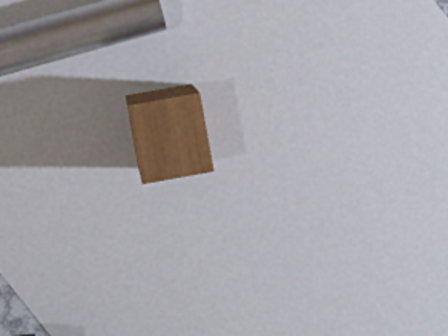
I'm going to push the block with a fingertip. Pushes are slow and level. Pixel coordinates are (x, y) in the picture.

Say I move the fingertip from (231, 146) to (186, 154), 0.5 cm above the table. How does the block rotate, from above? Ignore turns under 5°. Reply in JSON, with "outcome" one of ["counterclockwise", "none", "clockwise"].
{"outcome": "clockwise"}
